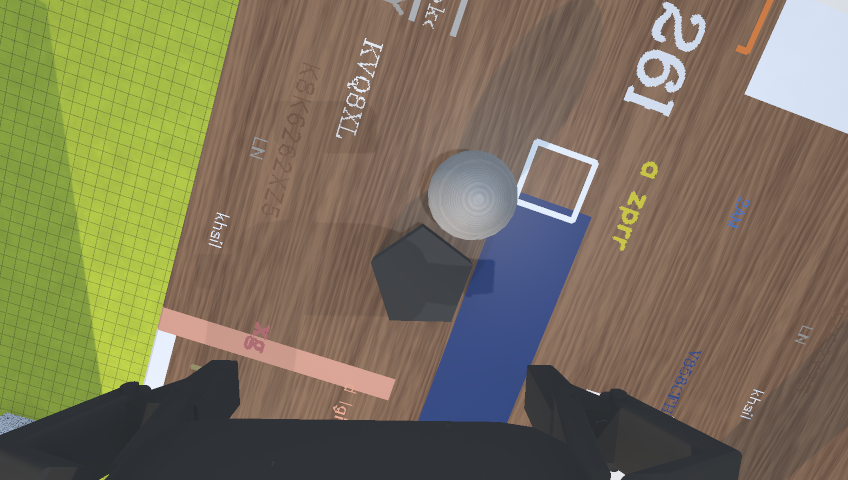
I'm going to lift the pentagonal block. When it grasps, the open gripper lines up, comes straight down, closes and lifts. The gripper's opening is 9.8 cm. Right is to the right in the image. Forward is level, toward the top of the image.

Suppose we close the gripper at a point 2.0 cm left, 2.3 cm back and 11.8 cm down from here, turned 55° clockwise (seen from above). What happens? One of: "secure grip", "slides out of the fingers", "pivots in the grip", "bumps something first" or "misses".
misses
